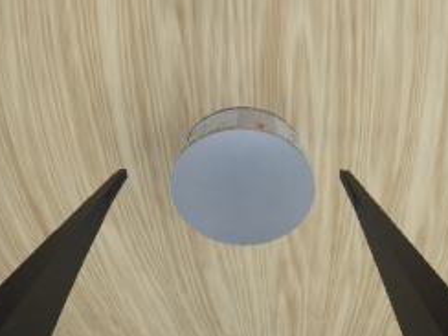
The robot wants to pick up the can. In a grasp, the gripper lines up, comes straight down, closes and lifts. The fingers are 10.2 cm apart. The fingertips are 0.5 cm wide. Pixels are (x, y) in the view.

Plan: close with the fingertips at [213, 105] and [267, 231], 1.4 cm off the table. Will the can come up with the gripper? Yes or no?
Yes
